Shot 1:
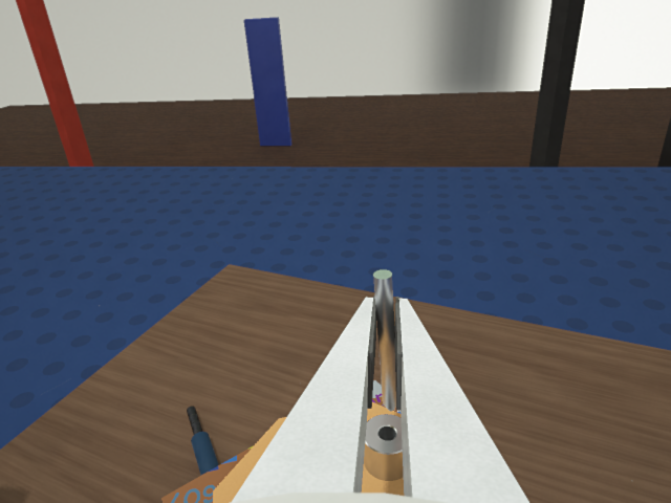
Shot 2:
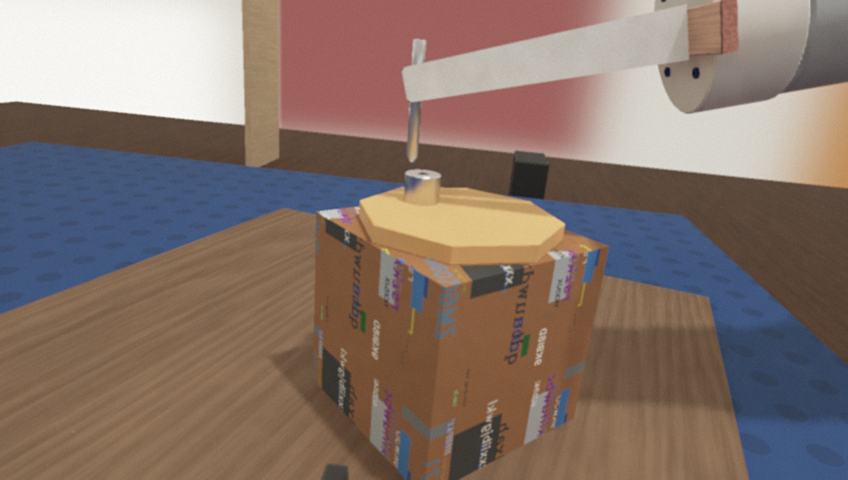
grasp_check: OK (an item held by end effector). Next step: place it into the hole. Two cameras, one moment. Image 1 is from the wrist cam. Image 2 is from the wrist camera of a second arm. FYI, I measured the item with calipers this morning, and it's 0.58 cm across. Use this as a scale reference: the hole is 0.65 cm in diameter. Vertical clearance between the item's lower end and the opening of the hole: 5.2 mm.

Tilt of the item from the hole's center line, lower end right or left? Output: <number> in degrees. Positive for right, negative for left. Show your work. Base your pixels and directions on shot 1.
Lower end at (390, 408)
50 mm back along its center line: (383, 294)
If it were straight, that would be at (390, 294)
The difference has a component of 6.5 px left
At about 3.16 px/mm, that's 6.5 / 3.16 = 2.1 mm
Its rear end leans asin(2.1 / 50) = 2° that way, so its lower end points right
Answer: 2
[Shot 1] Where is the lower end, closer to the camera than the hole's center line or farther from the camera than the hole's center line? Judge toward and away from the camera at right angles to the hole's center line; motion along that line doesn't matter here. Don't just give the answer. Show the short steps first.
Shot 1: lower end at (390, 408), hole at (387, 432)
Shot 2: lower end at (411, 161), hole at (423, 173)
Let g be the gap along the axis, d the offset away from shot 1's camera, and s the offset to the right in shot 1
s ≈ 1.4 mm
In shot 1 it looks 8.2 mm out along the axis: 0.66 g + 0.75 d = 8.2
In shot 2 it looks 5.4 mm out along the axis: 0.98 g + 0.01 d + 0.21 s = 5.4
Solving: g = 5.1 mm, d = 6.4 mm
Answer: Farther
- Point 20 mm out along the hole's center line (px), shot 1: (386, 391)
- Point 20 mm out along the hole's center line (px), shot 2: (426, 133)
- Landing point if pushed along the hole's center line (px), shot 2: (410, 171)
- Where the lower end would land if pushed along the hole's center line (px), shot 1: (390, 419)
